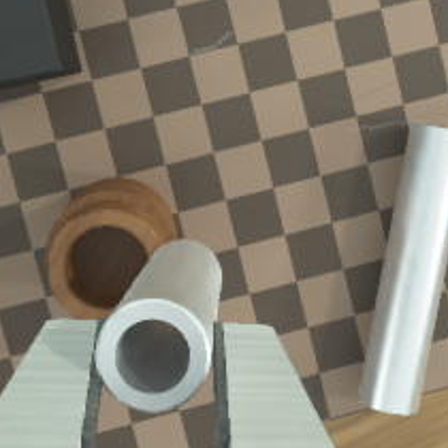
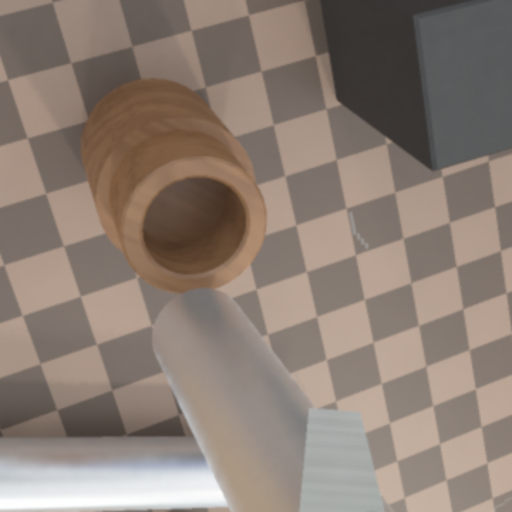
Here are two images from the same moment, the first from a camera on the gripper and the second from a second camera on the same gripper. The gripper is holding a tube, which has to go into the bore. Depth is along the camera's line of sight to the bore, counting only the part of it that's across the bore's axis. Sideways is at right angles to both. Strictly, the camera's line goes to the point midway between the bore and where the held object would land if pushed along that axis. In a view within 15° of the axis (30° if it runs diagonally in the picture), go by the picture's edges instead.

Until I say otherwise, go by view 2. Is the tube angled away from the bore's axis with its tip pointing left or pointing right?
Left
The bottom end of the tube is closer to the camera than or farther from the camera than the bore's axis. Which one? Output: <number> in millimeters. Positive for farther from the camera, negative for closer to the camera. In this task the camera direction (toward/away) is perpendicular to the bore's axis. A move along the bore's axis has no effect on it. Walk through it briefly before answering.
Tip at [198, 332], bore at [196, 227]
Gap along the axis ≈ 6.0 mm
Pushed straight in, it lands at [190, 314]
Its miss has a component of 75.2 px farther from the camera
Scale that way ≈ 5.83 px/mm
Offset = 75.2 / 5.83 = 12.9 mm
=> 12.9
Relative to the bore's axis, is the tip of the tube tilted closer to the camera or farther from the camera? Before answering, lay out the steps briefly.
If it were straight, the tube would be seen about 31° from end-on
It's seen about 28° from end-on
Its rear end leans 31 - 28 = 3° closer to the camera, so its tip points farther from the camera
=> Farther
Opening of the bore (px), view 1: [106, 268]
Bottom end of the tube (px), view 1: [183, 277]
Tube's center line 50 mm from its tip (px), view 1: [162, 331]
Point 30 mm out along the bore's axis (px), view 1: [95, 302]
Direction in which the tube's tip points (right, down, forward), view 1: [-0.02, -0.04, 1.00]
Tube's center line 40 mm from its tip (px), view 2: [289, 481]
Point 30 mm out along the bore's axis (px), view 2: [246, 320]
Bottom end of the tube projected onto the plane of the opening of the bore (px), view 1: [183, 271]
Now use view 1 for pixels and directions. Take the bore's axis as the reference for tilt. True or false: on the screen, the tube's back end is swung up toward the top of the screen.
True
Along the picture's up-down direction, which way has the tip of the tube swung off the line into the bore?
Downward
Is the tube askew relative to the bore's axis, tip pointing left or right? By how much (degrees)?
Right, 4°
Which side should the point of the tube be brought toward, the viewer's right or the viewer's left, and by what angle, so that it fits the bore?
The viewer's left, 4°
